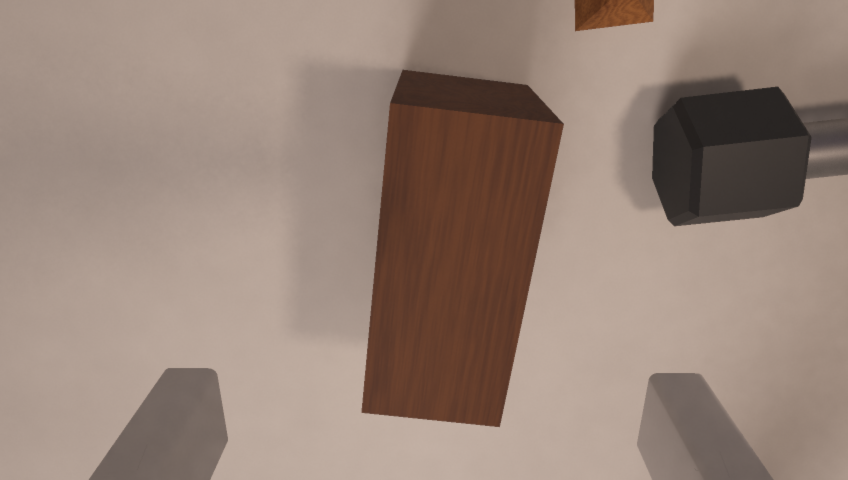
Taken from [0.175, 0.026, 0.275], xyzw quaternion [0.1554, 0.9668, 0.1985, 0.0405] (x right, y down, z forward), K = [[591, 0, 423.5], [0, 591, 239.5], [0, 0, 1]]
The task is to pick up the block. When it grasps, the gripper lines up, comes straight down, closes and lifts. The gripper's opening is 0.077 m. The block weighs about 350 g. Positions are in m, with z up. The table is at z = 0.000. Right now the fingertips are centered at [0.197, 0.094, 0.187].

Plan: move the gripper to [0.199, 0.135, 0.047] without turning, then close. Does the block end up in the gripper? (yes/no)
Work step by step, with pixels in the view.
Open fingertips: [369, 266] and [549, 267]
Their height above the table: 0.047 m
Way in: clear.
The fingers overlap it by 0.035 m from their tips.
Width at the pads: 0.058 m
Once gripped, the pads press on it about 5° from head-on.
Weight: about 350 g
Center of mass: [448, 240], 0.010 m horizontally from the middle of where it's gripped
The pads can hold that.
Answer: yes

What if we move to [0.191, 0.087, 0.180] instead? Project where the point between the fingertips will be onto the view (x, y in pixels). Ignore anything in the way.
[453, 344]

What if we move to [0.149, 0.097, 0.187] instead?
[699, 353]
